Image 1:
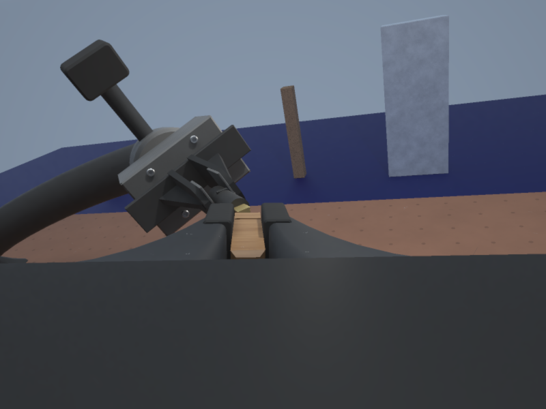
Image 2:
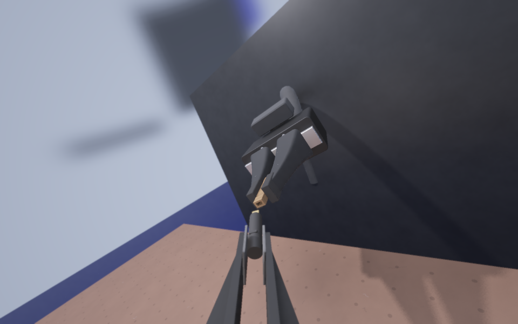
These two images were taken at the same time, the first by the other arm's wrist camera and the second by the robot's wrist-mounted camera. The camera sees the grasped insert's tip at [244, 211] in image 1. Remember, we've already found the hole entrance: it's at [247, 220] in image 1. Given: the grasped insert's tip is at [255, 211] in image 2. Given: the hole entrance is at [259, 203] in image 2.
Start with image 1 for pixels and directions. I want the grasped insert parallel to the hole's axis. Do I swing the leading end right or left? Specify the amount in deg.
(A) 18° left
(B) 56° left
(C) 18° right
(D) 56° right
A
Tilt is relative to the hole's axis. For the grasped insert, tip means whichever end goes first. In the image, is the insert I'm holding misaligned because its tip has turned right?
Yes
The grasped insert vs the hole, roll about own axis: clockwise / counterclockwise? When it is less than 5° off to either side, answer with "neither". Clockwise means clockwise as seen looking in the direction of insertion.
clockwise
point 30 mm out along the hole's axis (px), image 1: [247, 203]
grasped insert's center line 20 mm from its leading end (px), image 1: [230, 202]
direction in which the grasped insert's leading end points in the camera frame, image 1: [0.38, 0.18, -0.91]
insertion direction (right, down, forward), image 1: [0.06, 0.22, -0.97]
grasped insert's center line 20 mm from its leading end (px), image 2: [255, 228]
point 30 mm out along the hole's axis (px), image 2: [247, 231]
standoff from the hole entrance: 11 mm
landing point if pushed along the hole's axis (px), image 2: [259, 202]
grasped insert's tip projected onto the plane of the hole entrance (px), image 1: [244, 219]
